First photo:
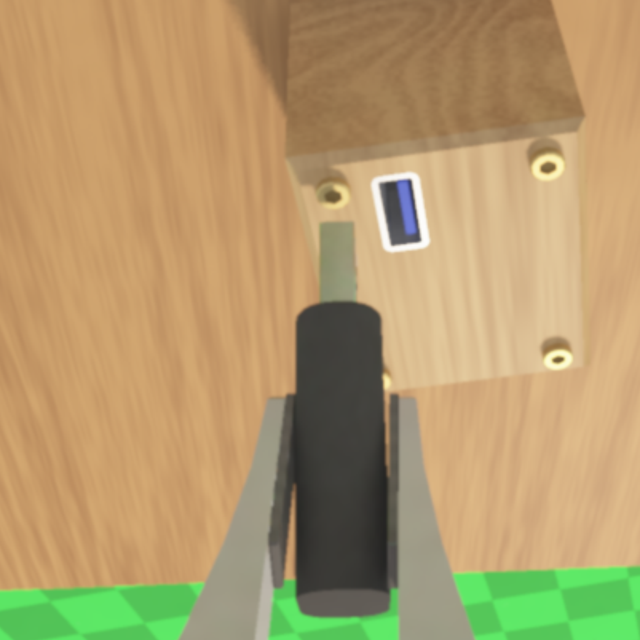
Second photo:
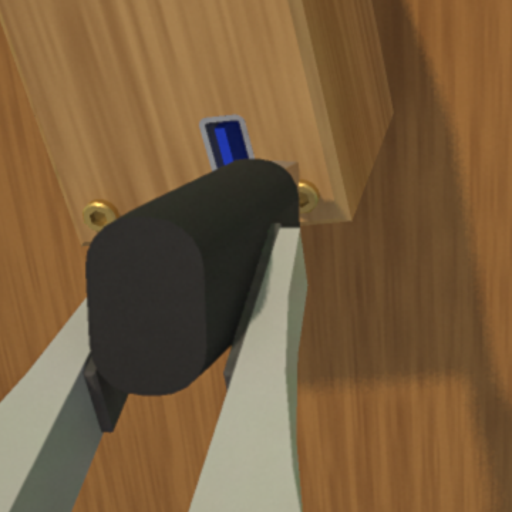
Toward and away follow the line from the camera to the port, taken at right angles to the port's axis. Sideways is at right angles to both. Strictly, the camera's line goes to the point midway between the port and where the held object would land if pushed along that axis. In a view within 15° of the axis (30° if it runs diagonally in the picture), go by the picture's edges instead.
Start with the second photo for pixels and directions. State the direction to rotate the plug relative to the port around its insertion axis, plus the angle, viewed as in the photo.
counterclockwise, 7°

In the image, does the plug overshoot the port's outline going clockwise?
Yes.

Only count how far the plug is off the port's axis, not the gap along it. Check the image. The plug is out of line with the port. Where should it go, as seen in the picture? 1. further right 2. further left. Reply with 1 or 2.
2

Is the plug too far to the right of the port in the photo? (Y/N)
Y

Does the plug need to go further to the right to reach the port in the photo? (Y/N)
N

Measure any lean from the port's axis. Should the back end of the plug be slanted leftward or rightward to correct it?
It should be slanted rightward.

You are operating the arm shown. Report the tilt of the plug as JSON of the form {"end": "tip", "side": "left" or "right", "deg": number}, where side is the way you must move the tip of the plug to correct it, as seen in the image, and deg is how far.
{"end": "tip", "side": "left", "deg": 9}

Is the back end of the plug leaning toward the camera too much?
Yes

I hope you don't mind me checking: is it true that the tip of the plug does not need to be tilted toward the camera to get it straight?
No
